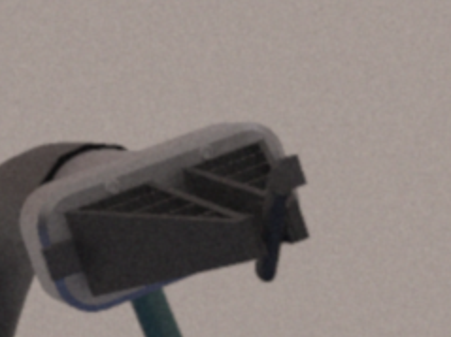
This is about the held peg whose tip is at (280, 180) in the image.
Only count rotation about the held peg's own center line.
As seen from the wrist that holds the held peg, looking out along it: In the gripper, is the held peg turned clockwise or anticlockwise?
Anticlockwise
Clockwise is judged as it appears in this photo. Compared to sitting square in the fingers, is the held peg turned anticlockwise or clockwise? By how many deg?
Clockwise, 20.9°
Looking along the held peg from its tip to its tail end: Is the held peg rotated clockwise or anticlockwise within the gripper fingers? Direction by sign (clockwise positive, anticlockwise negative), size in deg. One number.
+20.9
